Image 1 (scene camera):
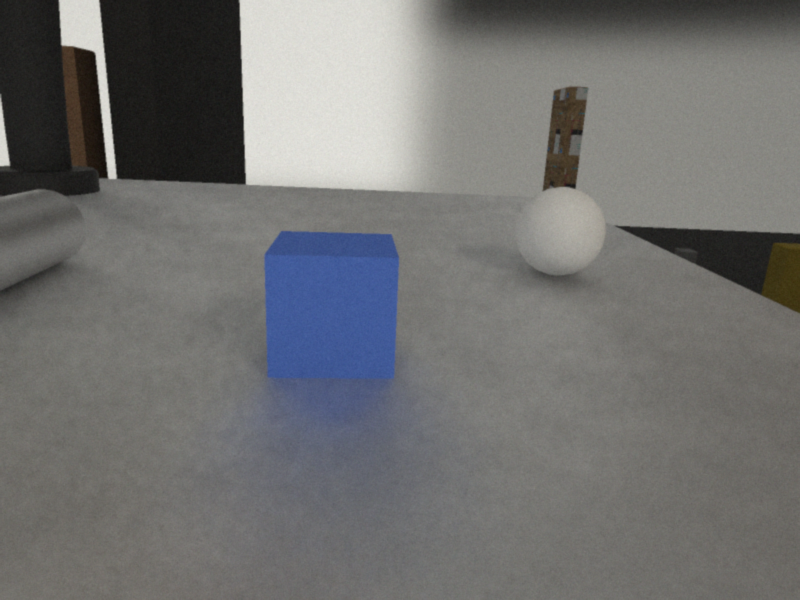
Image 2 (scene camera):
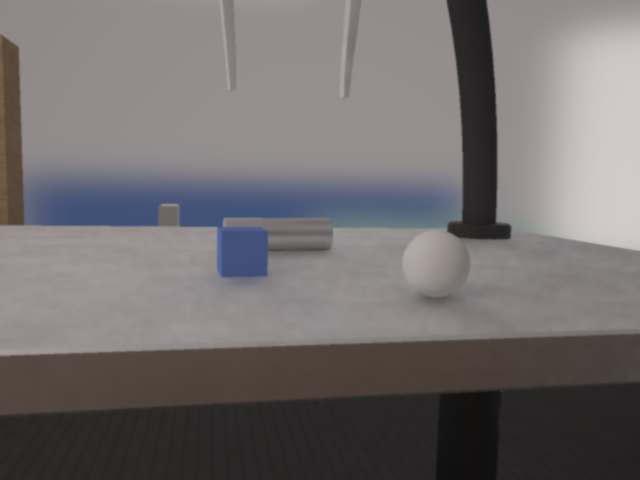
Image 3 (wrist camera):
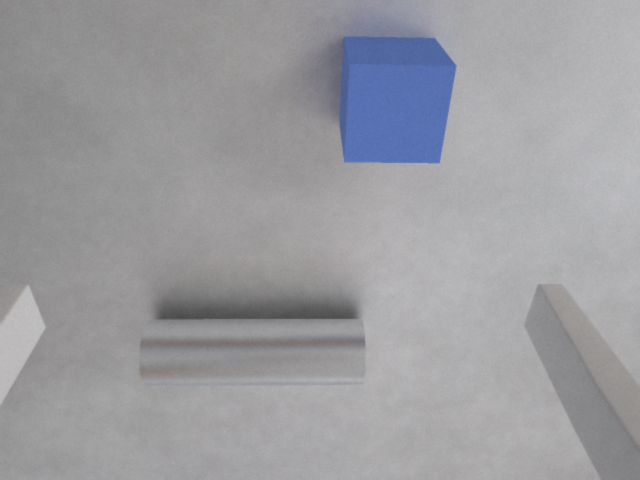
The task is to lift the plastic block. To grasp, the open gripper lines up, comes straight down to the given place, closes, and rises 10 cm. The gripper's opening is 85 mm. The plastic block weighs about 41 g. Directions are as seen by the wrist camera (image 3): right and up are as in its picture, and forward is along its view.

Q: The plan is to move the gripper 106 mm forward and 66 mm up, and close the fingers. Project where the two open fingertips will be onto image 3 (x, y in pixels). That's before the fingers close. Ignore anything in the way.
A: (190, 93) and (415, 95)

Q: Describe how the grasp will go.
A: A finger hits the plastic block on the way in.

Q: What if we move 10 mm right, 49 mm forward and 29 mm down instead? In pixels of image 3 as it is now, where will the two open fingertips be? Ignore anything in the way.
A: (175, 393) and (492, 391)

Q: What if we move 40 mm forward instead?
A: (125, 286) and (466, 285)
